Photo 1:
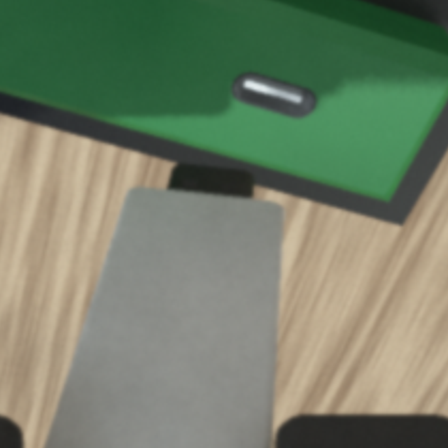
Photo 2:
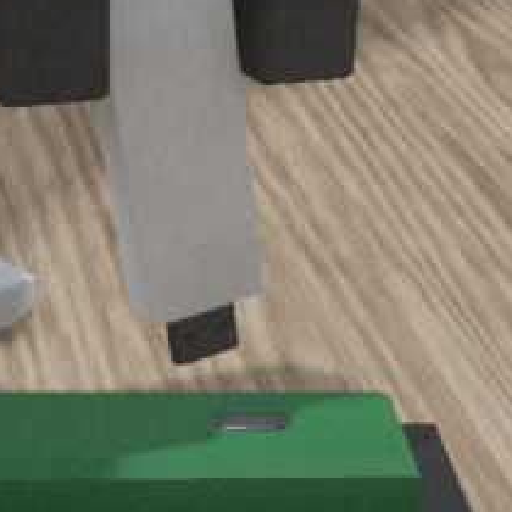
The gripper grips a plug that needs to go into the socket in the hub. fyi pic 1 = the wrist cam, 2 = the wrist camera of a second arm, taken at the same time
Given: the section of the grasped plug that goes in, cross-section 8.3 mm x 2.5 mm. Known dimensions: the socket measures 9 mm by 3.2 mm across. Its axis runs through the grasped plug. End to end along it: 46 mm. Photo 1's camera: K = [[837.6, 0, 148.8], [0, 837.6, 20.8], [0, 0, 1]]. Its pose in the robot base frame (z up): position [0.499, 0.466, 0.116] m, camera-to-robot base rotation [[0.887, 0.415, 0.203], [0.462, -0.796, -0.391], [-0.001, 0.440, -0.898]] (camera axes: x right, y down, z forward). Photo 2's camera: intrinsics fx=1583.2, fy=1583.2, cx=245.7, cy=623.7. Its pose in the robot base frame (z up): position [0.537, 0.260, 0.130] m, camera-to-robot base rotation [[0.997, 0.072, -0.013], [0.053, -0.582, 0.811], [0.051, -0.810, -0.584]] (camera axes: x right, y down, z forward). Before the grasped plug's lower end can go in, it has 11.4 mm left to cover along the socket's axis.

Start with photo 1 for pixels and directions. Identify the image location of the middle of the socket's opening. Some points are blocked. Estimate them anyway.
(274, 95)

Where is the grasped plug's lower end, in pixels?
(212, 175)

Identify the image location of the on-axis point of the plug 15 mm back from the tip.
(192, 283)

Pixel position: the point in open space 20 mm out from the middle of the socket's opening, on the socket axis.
(304, 213)

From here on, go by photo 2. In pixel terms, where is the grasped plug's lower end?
(205, 353)

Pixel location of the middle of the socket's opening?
(250, 422)

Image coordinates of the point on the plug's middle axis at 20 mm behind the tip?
(182, 190)

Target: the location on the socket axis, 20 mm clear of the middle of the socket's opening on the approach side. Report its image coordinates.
(259, 267)

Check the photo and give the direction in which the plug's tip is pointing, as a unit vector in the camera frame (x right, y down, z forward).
[0.11, 0.76, 0.64]

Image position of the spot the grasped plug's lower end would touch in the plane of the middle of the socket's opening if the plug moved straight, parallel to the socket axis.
(202, 440)

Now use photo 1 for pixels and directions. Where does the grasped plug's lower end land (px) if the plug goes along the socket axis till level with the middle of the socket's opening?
(205, 113)

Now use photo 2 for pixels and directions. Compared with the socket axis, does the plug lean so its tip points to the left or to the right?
right

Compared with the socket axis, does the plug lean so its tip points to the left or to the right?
right

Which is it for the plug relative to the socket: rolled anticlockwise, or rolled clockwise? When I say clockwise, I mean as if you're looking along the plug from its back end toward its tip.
anticlockwise

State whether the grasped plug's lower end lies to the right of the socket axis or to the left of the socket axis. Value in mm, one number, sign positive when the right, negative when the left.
-5.7

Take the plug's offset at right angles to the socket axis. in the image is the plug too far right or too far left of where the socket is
too far left

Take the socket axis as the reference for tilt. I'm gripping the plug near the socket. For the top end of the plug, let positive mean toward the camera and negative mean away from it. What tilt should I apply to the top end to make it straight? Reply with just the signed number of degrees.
-4.5

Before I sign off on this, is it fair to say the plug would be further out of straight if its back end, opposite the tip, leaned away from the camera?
No

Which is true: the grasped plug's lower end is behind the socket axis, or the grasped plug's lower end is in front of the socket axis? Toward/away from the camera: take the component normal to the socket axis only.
in front

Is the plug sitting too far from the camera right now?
No

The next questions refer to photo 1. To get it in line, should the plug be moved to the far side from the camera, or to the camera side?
To the camera side, 0.8 mm.

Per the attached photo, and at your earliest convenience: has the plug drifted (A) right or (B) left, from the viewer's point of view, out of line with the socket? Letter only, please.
B

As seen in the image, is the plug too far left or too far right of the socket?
Too far left
